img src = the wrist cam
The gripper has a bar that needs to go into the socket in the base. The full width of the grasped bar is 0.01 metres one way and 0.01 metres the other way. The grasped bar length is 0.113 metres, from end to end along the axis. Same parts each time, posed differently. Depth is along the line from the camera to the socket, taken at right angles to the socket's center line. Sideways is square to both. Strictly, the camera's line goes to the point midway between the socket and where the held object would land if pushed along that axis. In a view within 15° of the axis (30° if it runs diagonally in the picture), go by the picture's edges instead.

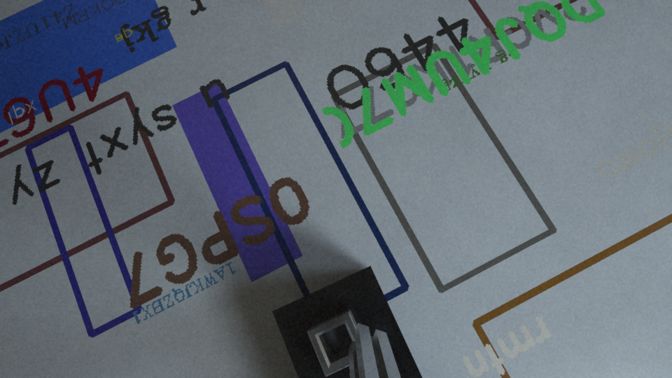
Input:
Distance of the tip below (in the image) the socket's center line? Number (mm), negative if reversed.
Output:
-2.3
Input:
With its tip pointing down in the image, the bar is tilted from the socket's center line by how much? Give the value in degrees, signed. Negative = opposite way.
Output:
-12
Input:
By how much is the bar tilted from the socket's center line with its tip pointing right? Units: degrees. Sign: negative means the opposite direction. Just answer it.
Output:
-3
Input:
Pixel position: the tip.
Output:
(367, 341)
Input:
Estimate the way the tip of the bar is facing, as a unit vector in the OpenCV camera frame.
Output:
[0.01, 0.02, 1.00]

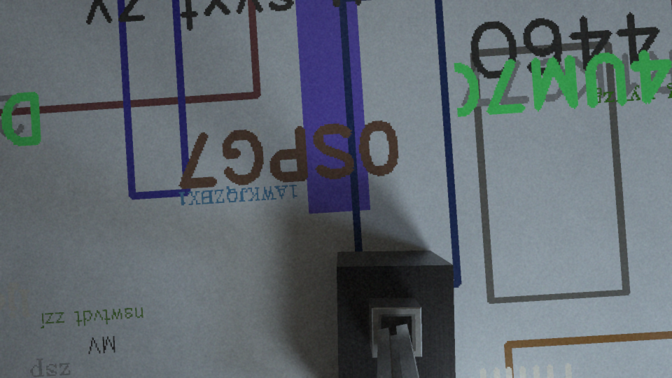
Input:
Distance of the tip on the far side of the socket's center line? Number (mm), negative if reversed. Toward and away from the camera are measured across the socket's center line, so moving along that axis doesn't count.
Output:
1.5
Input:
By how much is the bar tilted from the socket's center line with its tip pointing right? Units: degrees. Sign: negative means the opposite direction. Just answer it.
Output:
5
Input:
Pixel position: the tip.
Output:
(395, 341)
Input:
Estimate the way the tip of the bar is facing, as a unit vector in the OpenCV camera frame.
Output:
[0.11, 0.01, 0.99]

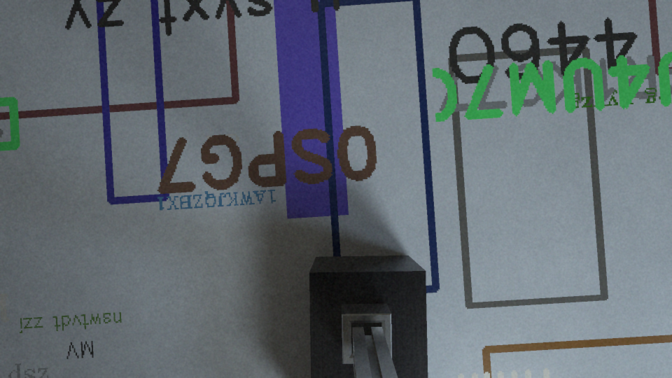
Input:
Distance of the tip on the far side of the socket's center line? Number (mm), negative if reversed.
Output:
0.0
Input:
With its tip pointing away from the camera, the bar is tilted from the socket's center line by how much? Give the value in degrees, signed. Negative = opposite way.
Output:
0
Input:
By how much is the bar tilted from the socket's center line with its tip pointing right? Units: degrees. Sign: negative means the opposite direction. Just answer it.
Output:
0
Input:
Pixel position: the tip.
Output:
(367, 341)
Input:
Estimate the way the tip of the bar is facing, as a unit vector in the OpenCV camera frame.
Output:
[0.01, 0.02, 1.00]

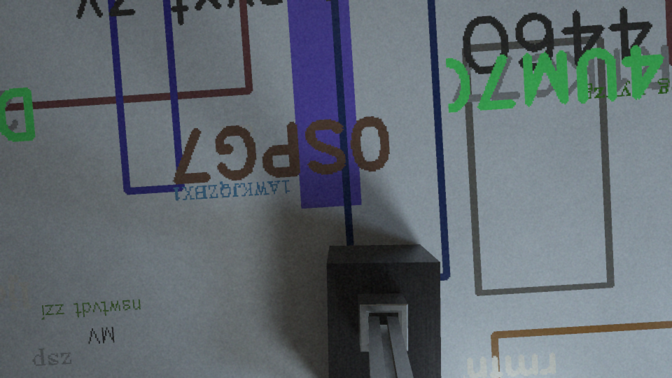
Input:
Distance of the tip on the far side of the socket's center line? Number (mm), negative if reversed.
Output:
-2.2
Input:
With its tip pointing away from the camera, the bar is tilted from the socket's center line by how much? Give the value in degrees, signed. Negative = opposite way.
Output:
1
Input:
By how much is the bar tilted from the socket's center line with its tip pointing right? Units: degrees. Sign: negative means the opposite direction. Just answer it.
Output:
3
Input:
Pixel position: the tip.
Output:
(383, 331)
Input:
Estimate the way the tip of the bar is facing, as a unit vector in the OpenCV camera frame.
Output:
[0.06, -0.02, 1.00]

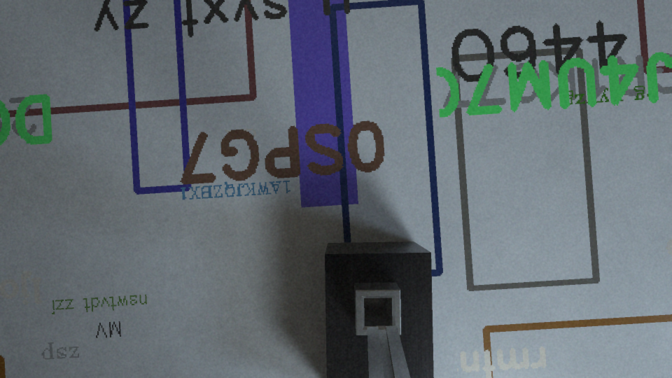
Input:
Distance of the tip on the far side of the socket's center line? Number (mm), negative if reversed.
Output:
4.4
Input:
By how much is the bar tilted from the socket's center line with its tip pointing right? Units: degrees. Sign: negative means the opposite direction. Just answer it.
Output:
3
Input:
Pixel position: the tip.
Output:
(383, 341)
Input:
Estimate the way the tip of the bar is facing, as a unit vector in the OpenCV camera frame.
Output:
[0.06, 0.01, 1.00]
